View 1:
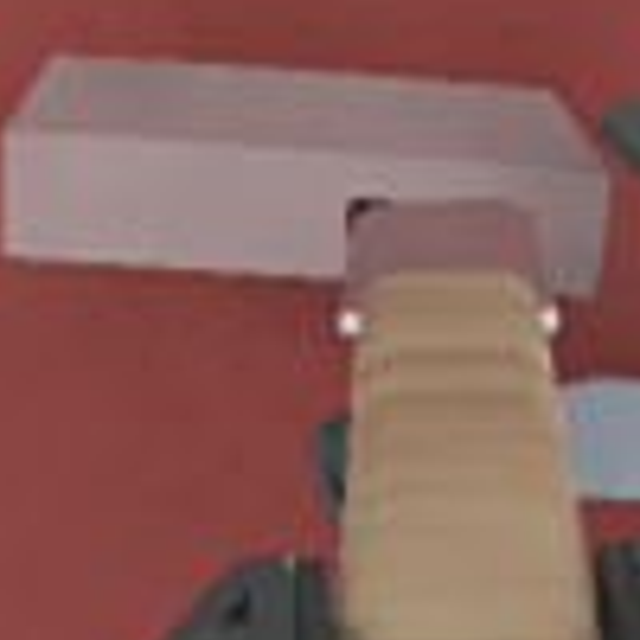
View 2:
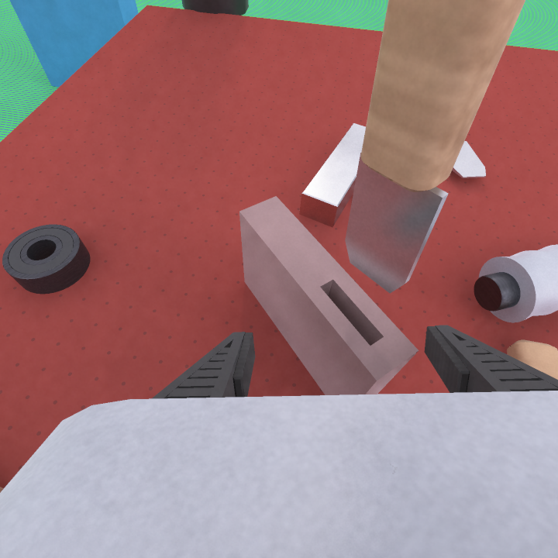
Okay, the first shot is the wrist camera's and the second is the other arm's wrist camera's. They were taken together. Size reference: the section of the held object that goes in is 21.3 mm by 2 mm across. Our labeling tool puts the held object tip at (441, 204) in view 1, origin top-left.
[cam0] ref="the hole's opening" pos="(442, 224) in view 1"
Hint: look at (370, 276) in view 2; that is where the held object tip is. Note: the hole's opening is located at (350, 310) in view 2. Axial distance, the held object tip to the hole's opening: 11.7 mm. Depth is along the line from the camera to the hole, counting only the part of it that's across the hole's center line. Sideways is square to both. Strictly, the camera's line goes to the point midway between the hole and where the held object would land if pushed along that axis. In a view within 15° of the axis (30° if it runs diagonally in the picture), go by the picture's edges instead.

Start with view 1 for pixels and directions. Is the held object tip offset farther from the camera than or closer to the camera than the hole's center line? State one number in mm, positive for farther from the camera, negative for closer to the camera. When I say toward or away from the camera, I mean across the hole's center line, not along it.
-6.5
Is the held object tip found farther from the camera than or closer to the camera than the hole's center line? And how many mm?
6.5 mm closer
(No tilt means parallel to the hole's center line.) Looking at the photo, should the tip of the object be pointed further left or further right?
It should be pointed further left.
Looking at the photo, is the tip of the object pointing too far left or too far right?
It's pointing too far right.
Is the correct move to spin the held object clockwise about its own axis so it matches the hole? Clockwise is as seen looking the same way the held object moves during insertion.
Yes
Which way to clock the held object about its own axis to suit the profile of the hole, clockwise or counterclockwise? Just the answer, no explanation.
Clockwise
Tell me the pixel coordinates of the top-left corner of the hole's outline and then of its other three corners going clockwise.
(348, 197), (539, 211), (534, 252), (344, 238)
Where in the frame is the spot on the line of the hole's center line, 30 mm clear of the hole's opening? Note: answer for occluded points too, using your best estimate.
(469, 306)
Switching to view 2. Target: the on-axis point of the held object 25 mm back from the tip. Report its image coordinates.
(389, 213)
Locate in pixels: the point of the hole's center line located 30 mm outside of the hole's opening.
(376, 250)
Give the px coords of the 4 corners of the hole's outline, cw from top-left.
(320, 286), (333, 279), (383, 336), (370, 345)
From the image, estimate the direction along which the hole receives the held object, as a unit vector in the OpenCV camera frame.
[-0.04, 0.57, 0.82]
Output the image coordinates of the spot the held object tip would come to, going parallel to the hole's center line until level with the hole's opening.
(361, 297)
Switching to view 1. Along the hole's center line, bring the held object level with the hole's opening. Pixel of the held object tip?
(431, 177)
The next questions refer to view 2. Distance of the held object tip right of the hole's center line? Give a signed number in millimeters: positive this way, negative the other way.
1.3
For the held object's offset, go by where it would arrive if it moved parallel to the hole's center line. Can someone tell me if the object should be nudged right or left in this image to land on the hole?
It should be nudged left.
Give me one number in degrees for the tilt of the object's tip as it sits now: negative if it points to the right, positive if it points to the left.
-5°
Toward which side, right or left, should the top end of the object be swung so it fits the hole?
right
